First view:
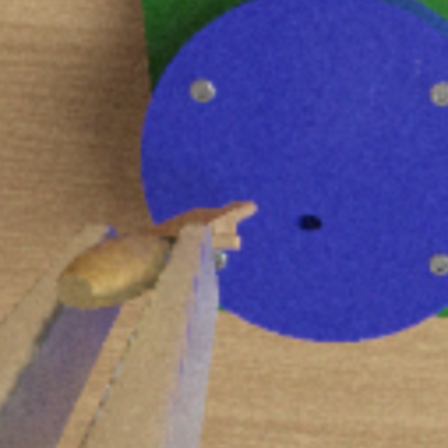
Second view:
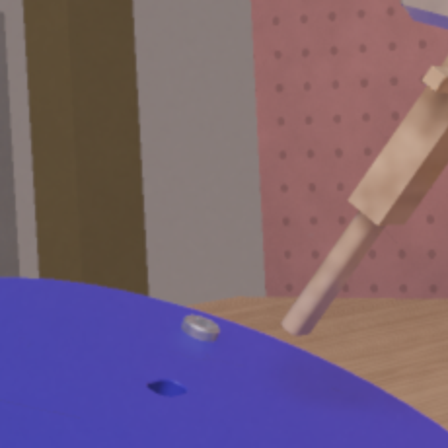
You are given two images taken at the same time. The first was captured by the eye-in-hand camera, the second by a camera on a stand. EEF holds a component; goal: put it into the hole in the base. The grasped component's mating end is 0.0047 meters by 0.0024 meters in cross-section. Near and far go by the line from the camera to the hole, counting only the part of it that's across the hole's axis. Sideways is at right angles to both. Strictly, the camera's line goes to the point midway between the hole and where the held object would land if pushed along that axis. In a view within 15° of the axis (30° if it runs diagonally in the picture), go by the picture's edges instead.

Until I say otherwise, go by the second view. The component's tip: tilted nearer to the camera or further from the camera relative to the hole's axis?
further
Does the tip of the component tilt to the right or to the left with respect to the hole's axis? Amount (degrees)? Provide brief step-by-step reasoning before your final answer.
Tip at (295, 328)
20 mm back along its center line: (399, 180)
If it were straight, that would be at (360, 158)
The difference has a component of 43.2 px to the right
At about 9.59 px/mm, that's 43.2 / 9.59 = 4.5 mm
Its rear end leans asin(4.5 / 20) = 13° that way, so its tip points to the left
=> 13° left
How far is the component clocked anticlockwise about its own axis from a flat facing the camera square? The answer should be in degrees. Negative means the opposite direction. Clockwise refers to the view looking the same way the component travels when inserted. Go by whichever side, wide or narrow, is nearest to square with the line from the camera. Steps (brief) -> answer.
Across its tip, its midline runs from (287, 321) to (303, 335)
Square to the camera, that would run from (285, 322) to (304, 335)
So it's rolled about 19° clockwise
=> -19
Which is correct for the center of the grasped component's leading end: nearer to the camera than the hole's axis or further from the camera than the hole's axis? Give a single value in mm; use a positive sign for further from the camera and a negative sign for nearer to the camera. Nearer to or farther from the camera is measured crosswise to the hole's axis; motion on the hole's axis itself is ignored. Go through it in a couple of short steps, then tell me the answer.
The second view: tip at (295, 328), hole at (167, 387)
The first view: tip at (244, 207), hole at (307, 223)
Let g be the gap along the axis, d the offset away from the second view's camera, and s the offset to the right in the second view
s ≈ 10.5 mm
In the second view it looks 10.7 mm out along the axis: 0.94 g + 0.35 d - 0.01 s = 10.7
In the first view it looks -12.1 mm across the axis (right is positive): -0.66 d - 0.75 s = -12.1
Solving: g = 9.1 mm, d = 6.4 mm
=> 6.4
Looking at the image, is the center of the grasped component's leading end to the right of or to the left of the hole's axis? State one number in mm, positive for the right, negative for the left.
10.5
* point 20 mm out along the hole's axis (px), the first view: (289, 266)
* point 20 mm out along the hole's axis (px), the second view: (230, 217)
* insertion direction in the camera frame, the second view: [-0.33, 0.90, 0.30]
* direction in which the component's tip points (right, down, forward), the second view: [-0.52, 0.78, 0.34]
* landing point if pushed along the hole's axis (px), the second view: (266, 403)
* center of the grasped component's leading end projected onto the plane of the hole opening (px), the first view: (254, 190)
